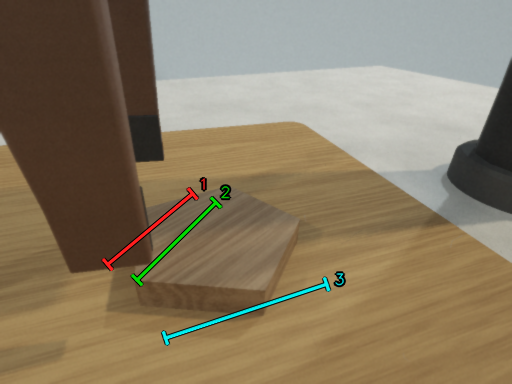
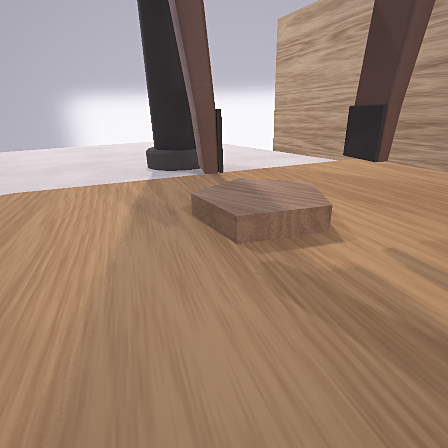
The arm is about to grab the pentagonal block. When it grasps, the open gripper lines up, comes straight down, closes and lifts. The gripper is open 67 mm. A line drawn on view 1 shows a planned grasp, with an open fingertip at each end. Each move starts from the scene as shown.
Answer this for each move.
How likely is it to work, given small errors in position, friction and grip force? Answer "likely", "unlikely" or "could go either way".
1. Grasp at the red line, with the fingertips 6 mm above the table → unlikely
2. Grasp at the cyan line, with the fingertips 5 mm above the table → unlikely
